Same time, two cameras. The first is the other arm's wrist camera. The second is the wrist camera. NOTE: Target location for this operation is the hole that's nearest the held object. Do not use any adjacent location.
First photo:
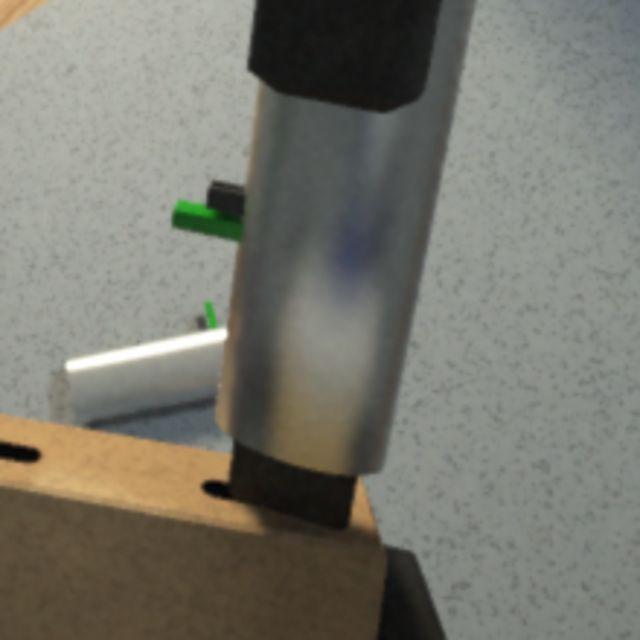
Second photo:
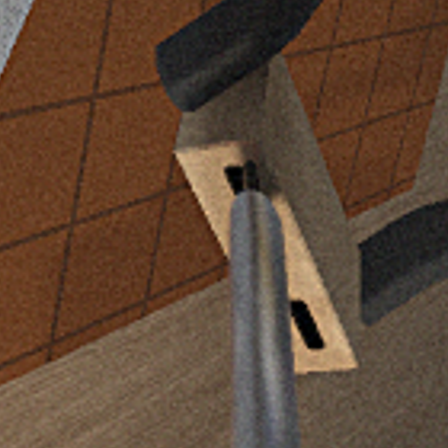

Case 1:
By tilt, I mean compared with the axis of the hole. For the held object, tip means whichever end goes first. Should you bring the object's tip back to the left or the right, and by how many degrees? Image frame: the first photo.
The right, 2°
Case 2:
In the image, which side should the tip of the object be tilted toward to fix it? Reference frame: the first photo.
Right
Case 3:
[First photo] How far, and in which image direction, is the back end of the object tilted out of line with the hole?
2° to the right
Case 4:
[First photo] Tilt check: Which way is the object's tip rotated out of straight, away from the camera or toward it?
The tip is rotated 9° away from the camera.
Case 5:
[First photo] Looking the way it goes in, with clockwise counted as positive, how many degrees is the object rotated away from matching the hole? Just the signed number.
+10
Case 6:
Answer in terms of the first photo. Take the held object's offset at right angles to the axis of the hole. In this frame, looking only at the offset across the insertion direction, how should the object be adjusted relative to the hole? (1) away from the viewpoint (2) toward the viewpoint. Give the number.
1
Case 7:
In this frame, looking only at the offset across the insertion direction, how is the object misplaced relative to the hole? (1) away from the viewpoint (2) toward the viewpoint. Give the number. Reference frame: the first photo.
2
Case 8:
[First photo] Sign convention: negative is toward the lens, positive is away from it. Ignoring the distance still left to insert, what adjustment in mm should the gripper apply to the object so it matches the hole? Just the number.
2
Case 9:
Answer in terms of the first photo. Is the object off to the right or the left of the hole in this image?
The right
